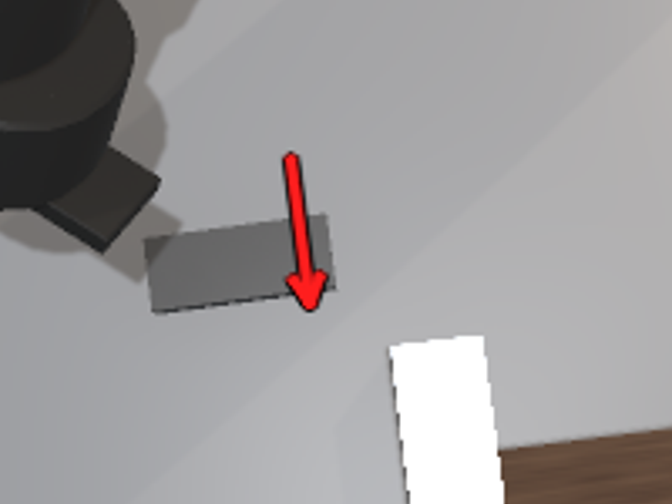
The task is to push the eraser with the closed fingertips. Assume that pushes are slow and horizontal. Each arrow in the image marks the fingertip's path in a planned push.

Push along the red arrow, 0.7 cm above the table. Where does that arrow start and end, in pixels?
From (290, 158) to (309, 304)

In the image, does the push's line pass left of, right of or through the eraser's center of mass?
Right of it

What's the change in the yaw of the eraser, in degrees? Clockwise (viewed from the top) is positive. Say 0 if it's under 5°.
42
